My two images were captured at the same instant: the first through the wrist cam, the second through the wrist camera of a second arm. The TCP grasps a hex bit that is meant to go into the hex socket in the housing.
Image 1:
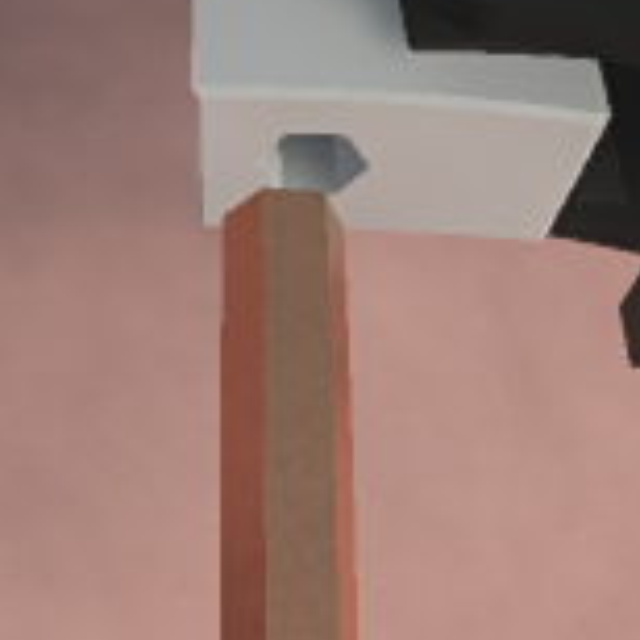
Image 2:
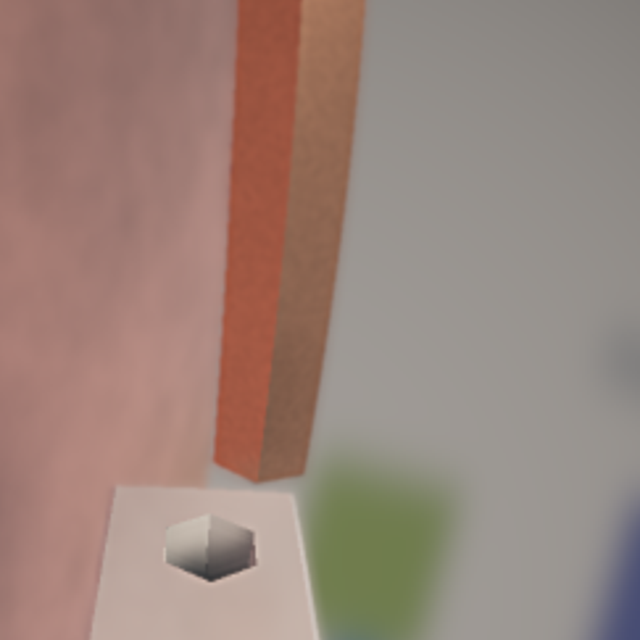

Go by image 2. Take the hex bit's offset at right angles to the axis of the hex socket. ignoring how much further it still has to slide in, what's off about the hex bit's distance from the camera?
it's too far
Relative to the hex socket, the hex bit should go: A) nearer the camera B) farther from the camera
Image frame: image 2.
A
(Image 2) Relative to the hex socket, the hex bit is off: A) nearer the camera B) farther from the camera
B
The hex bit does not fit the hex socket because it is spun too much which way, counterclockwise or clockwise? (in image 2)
clockwise
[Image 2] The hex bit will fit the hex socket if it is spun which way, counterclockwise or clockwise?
counterclockwise
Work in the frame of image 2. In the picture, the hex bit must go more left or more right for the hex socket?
More left
